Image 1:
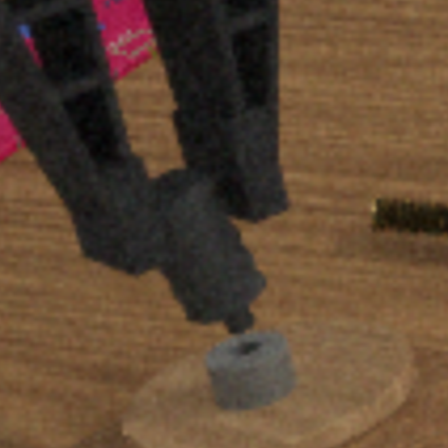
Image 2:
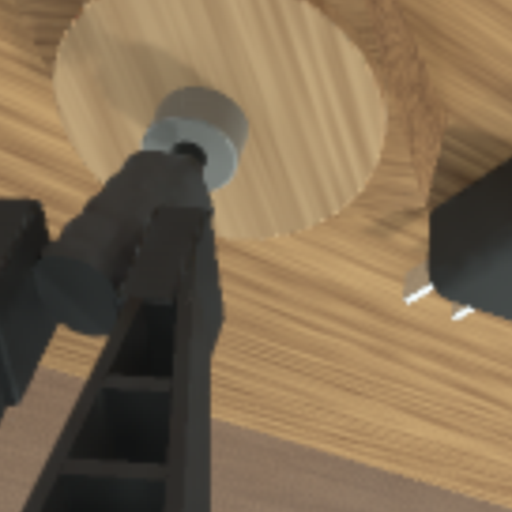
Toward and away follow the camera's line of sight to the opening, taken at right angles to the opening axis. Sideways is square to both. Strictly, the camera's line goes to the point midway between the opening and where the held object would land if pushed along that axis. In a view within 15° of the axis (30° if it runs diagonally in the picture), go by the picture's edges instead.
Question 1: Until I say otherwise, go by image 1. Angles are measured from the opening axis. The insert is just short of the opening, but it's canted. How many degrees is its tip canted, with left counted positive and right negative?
-13°
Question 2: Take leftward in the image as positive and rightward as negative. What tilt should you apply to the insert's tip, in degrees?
13°
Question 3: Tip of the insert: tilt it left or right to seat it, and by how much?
Left by 13°
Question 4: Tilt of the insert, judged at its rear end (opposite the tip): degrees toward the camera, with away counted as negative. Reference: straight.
6°
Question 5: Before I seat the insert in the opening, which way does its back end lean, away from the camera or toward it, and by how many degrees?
Toward the camera, by 6 degrees.
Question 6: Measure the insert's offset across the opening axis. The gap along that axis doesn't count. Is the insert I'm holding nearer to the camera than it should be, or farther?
It's farther than it should be.
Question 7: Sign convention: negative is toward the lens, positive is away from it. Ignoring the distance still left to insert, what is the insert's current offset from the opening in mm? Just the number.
1.2
